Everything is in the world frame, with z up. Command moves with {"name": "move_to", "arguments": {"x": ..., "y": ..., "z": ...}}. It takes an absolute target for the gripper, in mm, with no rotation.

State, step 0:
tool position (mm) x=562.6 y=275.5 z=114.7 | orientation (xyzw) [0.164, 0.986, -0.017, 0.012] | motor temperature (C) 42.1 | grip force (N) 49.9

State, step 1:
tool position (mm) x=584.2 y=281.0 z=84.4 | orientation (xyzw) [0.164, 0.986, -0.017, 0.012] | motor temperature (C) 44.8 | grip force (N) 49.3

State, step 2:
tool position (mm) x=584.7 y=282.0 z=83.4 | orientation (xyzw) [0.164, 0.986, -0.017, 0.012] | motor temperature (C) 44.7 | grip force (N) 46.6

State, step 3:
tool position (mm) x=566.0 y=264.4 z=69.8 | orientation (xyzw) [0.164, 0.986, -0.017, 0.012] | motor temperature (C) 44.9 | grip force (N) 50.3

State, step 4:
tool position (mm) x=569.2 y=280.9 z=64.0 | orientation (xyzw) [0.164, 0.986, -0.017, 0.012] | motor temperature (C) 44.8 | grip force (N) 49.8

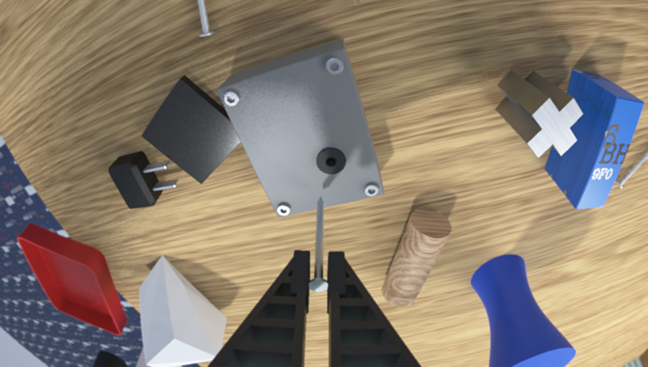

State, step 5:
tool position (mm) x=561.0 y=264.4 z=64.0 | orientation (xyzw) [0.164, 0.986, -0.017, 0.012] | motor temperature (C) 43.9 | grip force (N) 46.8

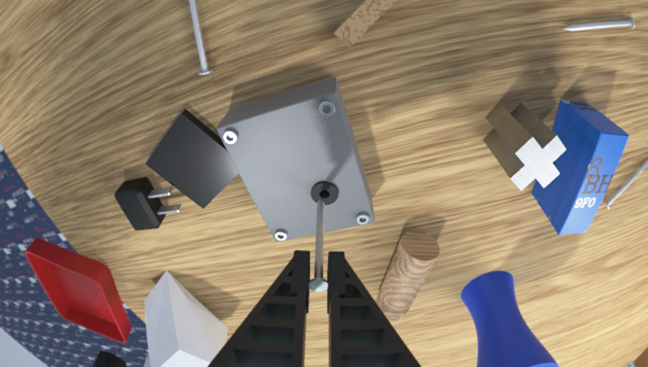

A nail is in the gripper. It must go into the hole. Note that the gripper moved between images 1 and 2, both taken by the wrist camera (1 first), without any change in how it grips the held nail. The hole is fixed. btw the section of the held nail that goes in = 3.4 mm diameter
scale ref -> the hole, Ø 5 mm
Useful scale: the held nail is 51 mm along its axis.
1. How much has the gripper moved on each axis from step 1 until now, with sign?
x=-23.2 y=-16.6 z=-20.4

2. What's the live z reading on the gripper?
64.0 mm

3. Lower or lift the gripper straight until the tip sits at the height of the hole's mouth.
{"name": "move_to", "arguments": {"x": 561.0, "y": 264.4, "z": 61.9}}

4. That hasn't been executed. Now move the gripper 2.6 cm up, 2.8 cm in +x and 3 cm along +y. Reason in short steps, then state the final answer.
Now at x=561.0 y=264.4 z=64.0
Move by x=28.0 y=30.0 z=26.0
x: 561.0 + 28.0 = 589.0
y: 264.4 + 30.0 = 294.4
z: 64.0 + 26.0 = 90.0
Answer: {"name": "move_to", "arguments": {"x": 589.0, "y": 294.4, "z": 90.0}}
